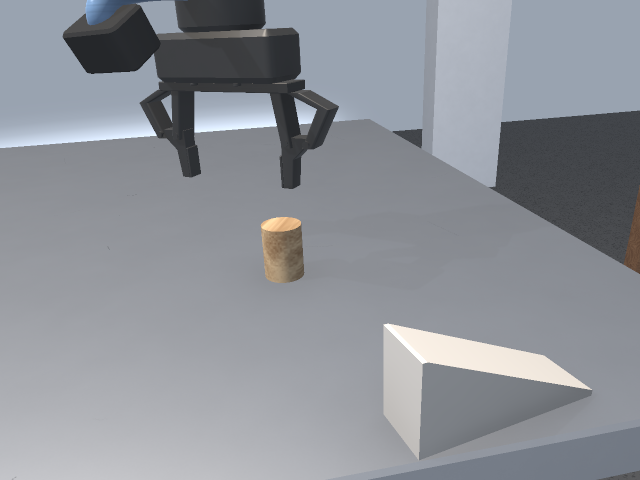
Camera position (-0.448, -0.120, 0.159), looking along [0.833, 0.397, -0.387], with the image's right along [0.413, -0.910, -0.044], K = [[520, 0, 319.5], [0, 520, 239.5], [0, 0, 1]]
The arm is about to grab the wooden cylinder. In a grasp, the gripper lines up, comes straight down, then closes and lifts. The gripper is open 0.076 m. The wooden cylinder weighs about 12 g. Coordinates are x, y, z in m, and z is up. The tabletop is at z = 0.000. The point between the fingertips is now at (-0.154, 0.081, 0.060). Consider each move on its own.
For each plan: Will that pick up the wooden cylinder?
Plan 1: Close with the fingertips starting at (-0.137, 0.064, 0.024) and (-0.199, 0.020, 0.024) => Yes.
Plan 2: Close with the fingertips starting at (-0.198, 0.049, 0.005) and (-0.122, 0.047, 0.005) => Yes.
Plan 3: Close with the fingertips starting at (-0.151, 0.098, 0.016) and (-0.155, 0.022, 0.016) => No.
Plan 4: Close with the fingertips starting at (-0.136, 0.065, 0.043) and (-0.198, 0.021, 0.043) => No.
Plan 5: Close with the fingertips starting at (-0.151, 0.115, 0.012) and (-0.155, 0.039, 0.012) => No.
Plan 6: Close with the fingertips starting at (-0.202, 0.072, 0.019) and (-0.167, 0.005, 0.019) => No.
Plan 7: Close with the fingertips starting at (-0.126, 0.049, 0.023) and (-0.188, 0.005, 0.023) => No.
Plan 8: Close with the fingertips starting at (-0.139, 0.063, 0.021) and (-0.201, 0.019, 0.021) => Yes.
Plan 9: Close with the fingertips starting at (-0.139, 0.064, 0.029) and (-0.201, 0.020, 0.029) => Yes.
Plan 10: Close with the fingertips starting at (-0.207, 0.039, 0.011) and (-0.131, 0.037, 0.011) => Yes.
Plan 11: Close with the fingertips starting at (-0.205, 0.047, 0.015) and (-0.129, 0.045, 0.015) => Yes.
